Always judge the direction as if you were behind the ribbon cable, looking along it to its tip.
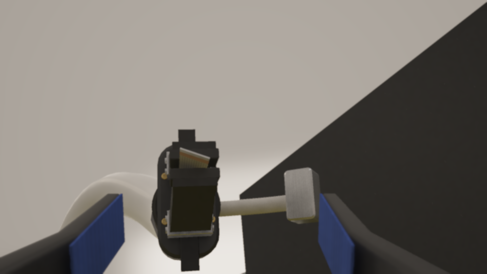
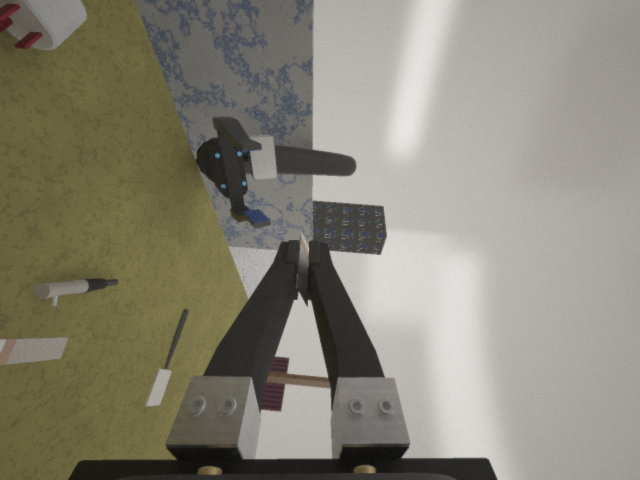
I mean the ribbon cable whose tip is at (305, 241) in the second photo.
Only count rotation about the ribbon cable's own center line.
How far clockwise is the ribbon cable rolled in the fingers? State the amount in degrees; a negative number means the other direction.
-20.8
